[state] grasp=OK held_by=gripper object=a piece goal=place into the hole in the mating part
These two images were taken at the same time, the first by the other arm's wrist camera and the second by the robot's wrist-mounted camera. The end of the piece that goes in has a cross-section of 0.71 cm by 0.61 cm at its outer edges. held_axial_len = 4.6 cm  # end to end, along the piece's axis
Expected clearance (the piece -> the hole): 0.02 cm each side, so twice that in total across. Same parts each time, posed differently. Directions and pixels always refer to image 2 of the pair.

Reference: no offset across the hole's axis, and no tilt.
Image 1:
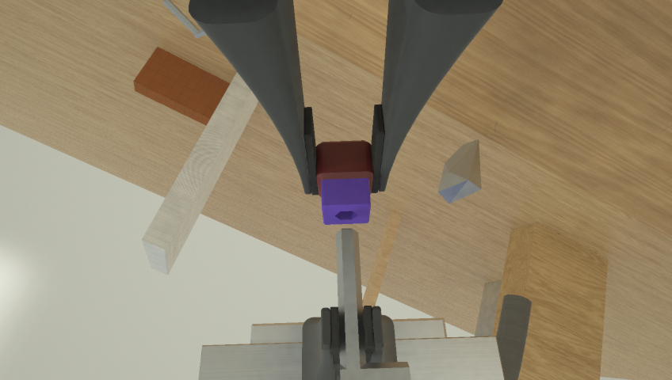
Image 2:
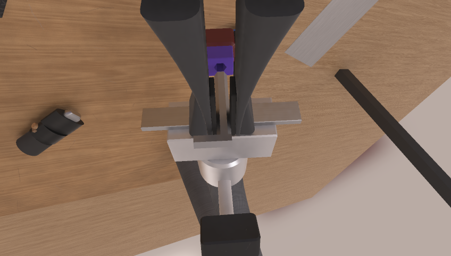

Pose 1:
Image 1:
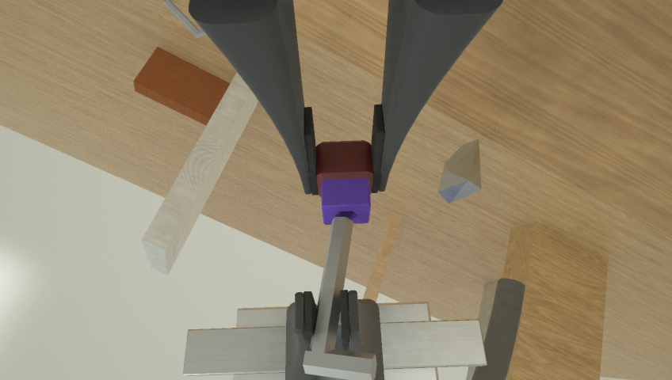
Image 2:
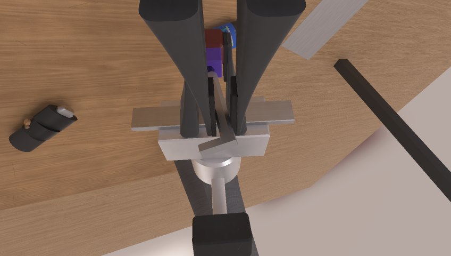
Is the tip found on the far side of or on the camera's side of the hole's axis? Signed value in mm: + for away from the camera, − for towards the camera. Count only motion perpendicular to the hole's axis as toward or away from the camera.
+1

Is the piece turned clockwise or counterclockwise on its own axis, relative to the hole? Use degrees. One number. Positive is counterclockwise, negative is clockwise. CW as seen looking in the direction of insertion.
+14

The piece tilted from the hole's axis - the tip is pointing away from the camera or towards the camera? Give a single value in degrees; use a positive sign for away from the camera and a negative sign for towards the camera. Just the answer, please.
0
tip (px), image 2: (210, 74)
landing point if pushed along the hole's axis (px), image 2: (210, 71)

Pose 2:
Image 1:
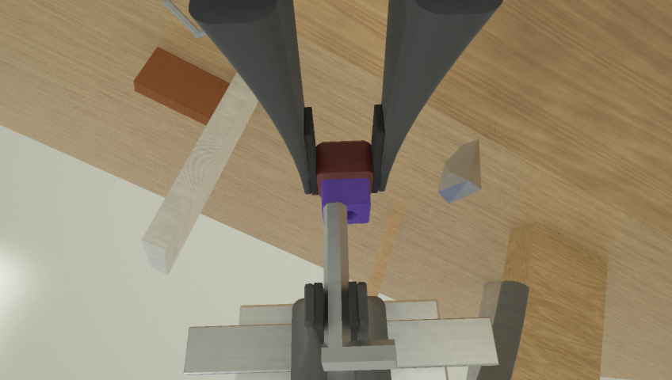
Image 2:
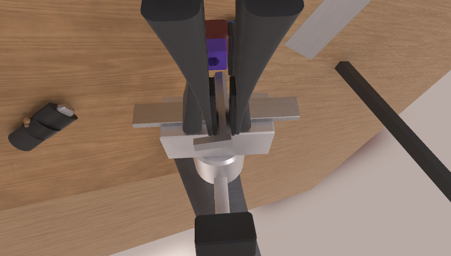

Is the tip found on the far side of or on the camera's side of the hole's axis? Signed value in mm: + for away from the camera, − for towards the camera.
+10

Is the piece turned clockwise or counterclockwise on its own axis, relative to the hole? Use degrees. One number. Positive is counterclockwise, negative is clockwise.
+9

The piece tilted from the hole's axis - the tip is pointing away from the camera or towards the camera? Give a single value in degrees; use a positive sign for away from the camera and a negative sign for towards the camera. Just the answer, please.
+2
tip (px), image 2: (219, 75)
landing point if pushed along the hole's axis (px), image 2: (219, 73)

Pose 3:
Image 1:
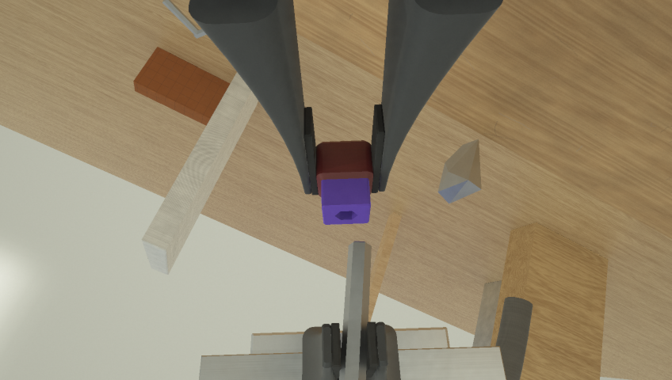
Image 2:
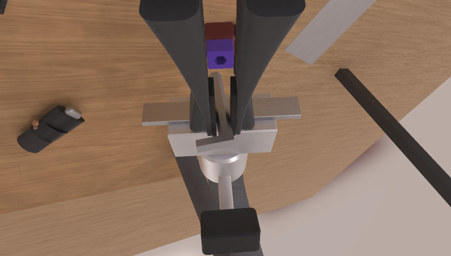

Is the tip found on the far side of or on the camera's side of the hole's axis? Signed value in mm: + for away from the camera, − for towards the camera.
+1

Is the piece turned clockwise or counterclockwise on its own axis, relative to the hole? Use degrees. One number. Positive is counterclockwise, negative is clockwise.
+6

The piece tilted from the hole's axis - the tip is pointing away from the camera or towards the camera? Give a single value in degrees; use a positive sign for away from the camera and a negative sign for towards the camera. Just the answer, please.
0
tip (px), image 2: (214, 75)
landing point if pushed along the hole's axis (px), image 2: (214, 61)

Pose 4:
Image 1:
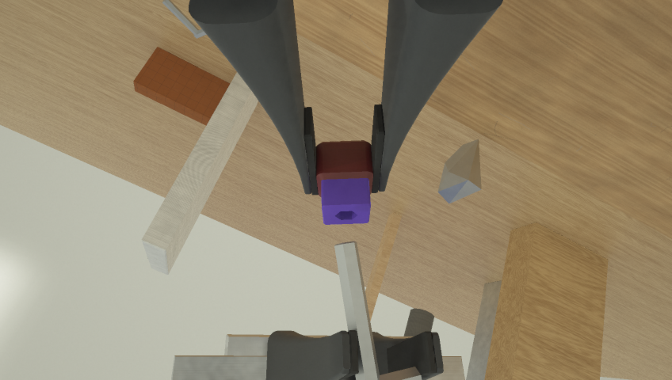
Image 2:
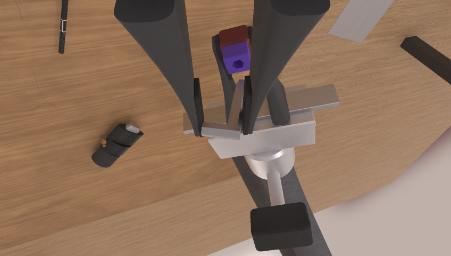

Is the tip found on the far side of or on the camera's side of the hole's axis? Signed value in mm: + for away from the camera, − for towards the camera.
+5

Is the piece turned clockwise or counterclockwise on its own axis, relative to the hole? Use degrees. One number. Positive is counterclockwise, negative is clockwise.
-14

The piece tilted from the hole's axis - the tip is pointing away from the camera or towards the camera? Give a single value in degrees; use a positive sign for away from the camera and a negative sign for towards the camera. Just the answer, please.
+17
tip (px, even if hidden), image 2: (242, 83)
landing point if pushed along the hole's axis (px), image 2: (240, 69)

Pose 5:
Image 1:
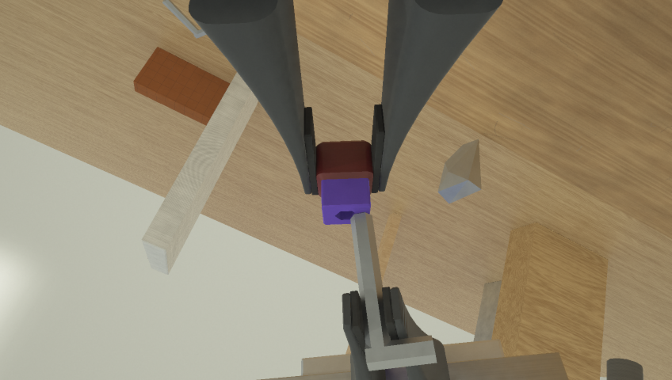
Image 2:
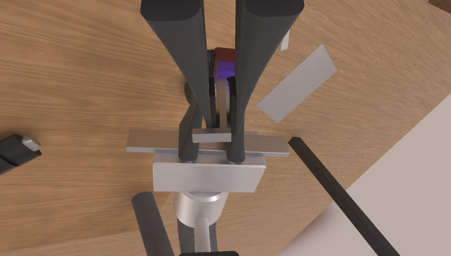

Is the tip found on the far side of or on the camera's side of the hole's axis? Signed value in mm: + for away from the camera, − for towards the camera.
-1

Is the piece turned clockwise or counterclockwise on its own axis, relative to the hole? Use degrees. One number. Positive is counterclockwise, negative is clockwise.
+11

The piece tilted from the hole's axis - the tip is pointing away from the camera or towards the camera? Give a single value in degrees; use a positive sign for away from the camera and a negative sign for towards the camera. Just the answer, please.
+2
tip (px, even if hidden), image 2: (222, 81)
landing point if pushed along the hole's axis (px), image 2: (222, 81)
